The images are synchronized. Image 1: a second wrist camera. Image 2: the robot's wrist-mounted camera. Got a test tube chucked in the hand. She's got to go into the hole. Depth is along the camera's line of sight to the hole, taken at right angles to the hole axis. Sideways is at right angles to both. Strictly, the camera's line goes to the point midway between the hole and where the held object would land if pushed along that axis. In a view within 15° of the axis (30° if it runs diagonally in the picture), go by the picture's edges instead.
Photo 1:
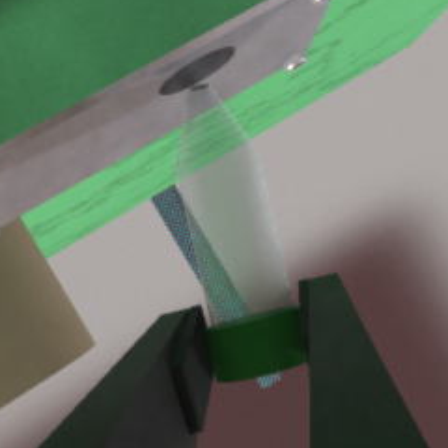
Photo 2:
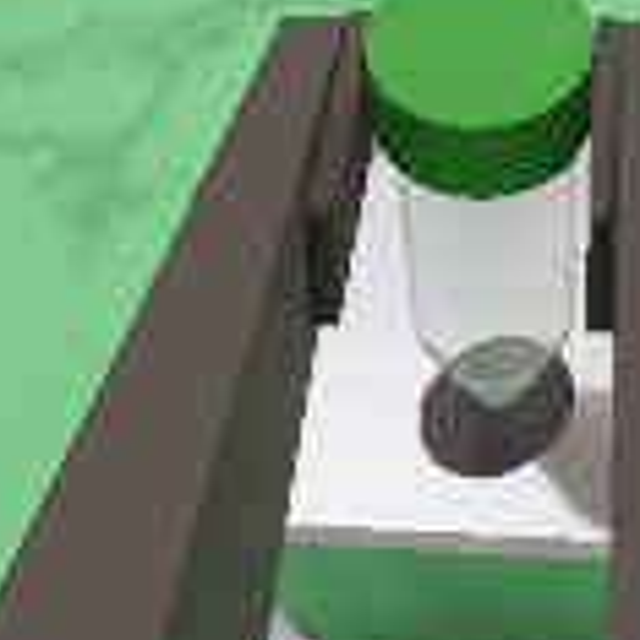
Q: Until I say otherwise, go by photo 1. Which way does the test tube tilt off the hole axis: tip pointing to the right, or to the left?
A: Right

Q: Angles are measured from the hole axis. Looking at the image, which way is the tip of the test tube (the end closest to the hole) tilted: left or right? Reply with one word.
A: right

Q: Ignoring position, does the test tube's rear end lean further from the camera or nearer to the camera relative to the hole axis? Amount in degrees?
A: Nearer, 1°
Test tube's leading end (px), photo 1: (199, 87)
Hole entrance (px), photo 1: (197, 71)
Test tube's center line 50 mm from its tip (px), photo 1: (259, 340)
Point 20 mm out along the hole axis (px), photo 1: (250, 158)
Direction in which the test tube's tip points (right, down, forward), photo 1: [-0.24, -0.97, 0.09]
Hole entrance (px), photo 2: (495, 405)
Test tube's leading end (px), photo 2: (497, 390)
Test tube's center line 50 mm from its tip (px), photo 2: (481, 79)
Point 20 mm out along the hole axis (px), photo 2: (428, 295)
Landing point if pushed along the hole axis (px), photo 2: (506, 405)
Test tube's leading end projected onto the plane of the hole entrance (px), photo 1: (191, 74)
